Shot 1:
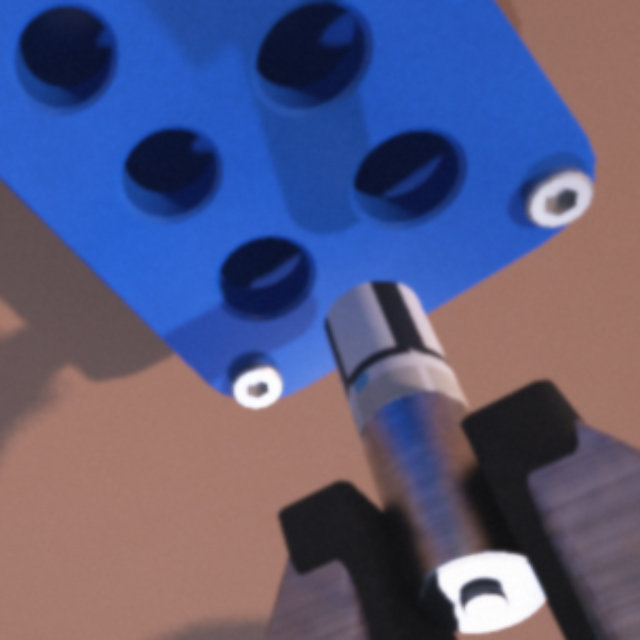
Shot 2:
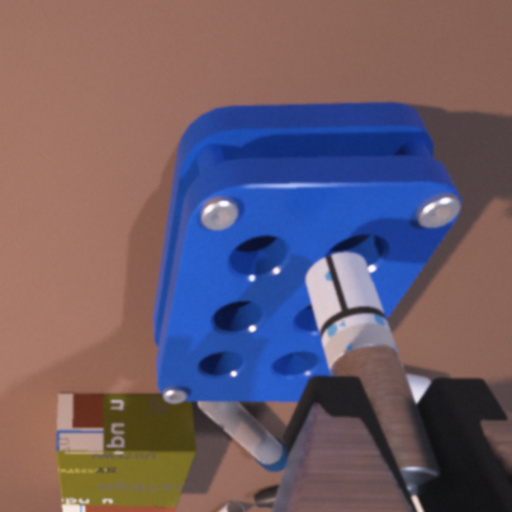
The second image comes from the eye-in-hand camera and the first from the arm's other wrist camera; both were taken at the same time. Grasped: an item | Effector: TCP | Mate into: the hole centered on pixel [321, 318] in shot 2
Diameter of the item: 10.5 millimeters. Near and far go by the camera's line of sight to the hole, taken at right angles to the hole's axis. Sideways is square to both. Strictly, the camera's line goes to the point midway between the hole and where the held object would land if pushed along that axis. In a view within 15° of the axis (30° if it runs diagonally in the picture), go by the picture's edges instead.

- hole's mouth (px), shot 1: (169, 176)
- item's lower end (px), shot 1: (370, 317)
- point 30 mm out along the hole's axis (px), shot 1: (178, 300)
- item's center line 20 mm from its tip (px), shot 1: (411, 421)
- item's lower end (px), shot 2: (335, 272)
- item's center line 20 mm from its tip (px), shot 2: (361, 356)
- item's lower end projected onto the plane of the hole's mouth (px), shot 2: (323, 233)
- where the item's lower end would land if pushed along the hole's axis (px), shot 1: (354, 273)
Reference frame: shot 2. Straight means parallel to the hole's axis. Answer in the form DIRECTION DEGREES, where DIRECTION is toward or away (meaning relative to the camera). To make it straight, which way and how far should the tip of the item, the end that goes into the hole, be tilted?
toward 2
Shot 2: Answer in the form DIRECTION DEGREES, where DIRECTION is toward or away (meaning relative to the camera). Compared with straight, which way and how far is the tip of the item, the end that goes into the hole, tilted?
away 2
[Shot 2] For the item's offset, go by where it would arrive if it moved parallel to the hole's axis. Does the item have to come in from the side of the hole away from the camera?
No
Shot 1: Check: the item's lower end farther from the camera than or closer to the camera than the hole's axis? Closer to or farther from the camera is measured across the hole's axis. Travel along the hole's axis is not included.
farther
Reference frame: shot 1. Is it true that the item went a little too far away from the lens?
Yes
